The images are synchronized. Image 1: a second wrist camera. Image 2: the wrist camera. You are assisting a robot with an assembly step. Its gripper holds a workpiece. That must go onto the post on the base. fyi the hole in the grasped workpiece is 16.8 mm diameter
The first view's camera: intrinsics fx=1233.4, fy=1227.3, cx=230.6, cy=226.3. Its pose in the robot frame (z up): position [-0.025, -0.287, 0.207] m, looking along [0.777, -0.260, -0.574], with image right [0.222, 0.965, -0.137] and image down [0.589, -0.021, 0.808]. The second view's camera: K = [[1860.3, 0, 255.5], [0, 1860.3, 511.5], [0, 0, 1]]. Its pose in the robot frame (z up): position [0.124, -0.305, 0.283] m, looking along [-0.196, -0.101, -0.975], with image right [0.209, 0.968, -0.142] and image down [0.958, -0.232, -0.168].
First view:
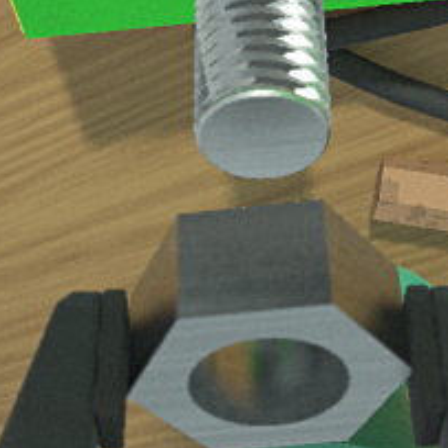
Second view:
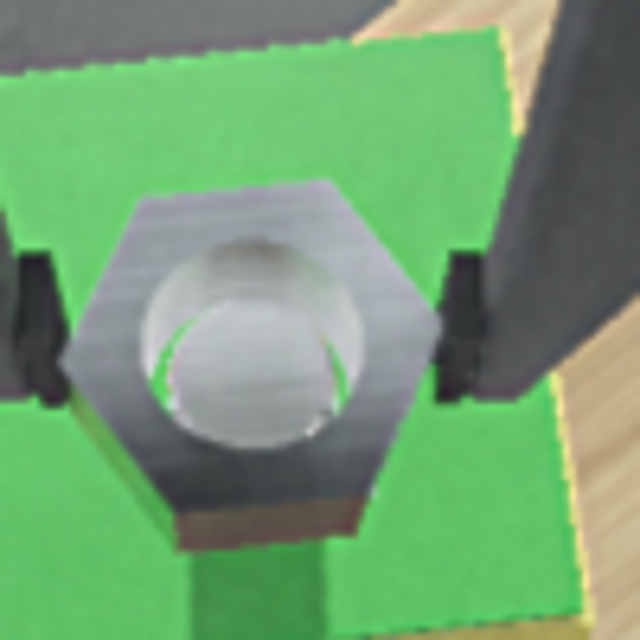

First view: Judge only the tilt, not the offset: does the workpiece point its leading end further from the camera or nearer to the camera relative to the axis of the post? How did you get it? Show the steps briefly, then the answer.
If it were straight, the workpiece would be seen about 56° from end-on
It's seen about 53° from end-on
Its rear end leans 56 - 53 = 3° nearer to the camera, so its leading end points further from the camera
Final answer: Further
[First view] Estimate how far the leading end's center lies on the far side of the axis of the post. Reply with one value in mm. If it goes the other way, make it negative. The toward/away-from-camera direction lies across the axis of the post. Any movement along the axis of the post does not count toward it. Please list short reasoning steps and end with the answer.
The first view: leading end at [262, 279], post at [263, 138]
The second view: leading end at [248, 397], post at [252, 377]
Let g be the gap along the axis, d the offset away from the first view's camera, and s the offset to the right in the first view
s ≈ -0.5 mm
In the first view it looks 15.5 mm out along the axis: 0.76 g + 0.65 d = 15.5
In the second view it looks -1.7 mm out along the axis: 0.26 g - 0.97 d + 0.03 s = -1.7
Solving: g = 15.4 mm, d = 5.9 mm
Final answer: 5.9
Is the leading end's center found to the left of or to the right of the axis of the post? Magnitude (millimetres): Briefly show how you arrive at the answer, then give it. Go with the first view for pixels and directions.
Leading end at [262, 279], post at [263, 138]
Gap along the axis ≈ 15.4 mm
Pushed straight on, it lands at [259, 171]
Its miss has a component of 4.2 px to the left
Scale that way ≈ 8.67 px/mm
Offset = 4.2 / 8.67 = 0.5 mm
Final answer: Left, 0.5 mm
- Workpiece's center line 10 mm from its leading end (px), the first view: [267, 355]
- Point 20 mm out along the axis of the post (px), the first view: [267, 284]
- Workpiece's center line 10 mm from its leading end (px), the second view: [251, 358]
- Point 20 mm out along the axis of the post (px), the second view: [253, 313]
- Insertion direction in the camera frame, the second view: [0.00, 0.19, 0.98]
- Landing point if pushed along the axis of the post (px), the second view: [249, 439]
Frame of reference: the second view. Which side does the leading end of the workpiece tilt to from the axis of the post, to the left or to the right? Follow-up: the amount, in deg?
Left, 1°
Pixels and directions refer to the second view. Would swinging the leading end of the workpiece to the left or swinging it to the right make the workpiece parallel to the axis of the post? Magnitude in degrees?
Right, 1°
